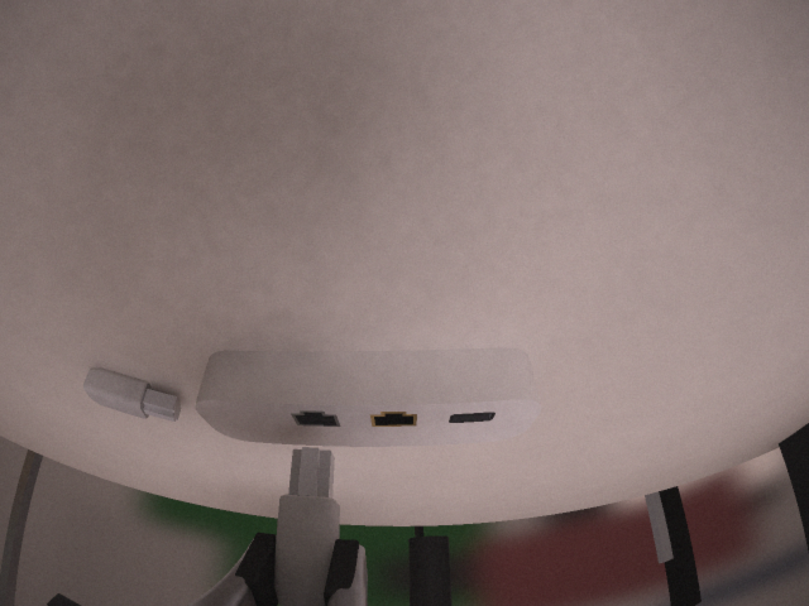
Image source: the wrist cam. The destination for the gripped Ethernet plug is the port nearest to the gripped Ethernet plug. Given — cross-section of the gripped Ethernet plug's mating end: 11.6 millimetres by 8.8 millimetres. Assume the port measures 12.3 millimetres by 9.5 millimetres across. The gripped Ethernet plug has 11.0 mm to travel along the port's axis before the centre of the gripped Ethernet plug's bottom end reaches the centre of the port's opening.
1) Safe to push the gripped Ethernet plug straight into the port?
Yes. It's lined up and straight, so slide it straight in.
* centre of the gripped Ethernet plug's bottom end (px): [314, 453]
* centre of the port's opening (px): [316, 420]
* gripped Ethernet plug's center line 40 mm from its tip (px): [306, 584]
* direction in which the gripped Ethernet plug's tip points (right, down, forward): [-0.03, -0.74, 0.67]
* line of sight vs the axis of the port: 67°
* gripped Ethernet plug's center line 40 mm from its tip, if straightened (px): [306, 584]
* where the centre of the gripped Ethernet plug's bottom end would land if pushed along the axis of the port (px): [317, 420]
